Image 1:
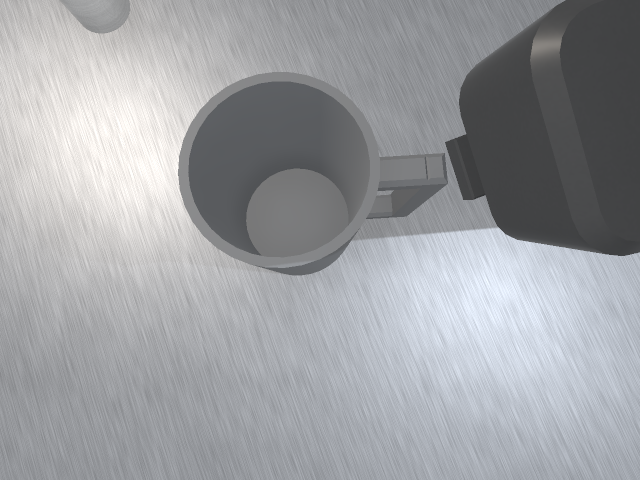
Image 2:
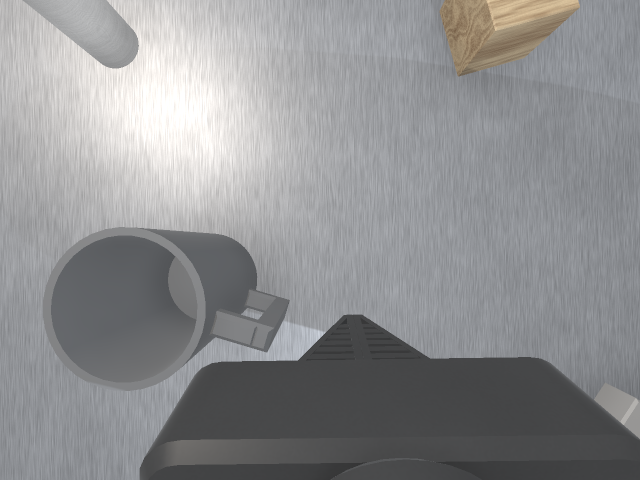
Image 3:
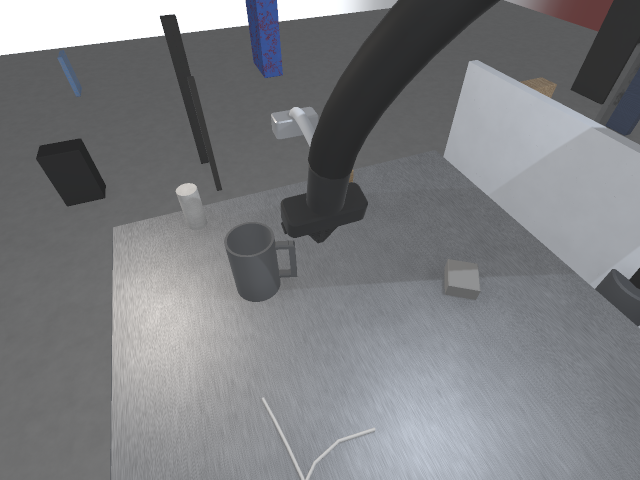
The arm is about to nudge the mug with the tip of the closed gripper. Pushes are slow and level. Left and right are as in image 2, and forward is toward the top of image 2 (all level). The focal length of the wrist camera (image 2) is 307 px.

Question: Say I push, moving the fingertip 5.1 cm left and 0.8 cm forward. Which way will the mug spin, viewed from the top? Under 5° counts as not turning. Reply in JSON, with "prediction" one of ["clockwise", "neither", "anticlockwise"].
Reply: {"prediction": "neither"}

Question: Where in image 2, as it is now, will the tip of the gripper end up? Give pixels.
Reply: (251, 307)
